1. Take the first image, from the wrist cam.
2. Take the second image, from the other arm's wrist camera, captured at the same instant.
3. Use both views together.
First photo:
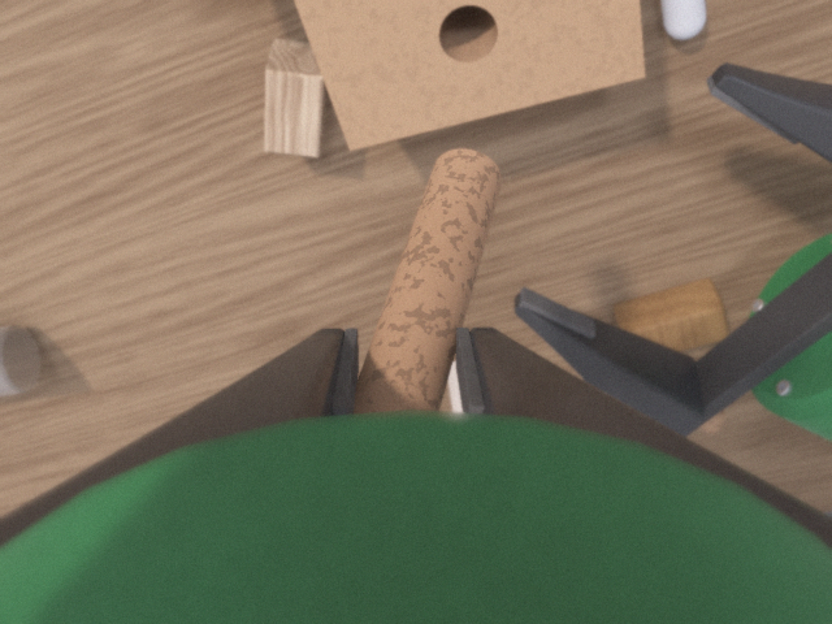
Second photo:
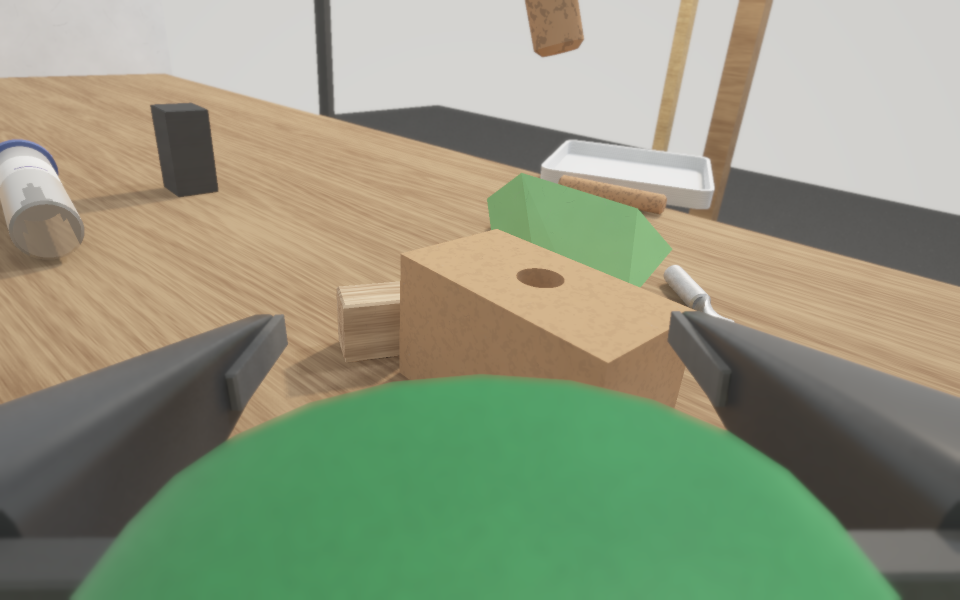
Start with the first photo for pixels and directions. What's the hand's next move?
Tilt the held part's tail end 17 degrees right and 8 degrees to the near side, pivoting on its leading end. Move the held part 4 mm right and 1 mm to the far side. Then guide it straight in.
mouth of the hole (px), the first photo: [468, 34]
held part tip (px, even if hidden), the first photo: [469, 170]
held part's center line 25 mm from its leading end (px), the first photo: [440, 262]
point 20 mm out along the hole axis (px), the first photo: [473, 68]
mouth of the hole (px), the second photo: [540, 277]
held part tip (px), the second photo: [560, 52]
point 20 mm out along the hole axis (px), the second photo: [547, 217]
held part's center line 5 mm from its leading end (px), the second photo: [556, 33]
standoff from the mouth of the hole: 66 mm
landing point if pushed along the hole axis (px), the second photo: [533, 272]
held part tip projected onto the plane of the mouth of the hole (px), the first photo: [452, 34]
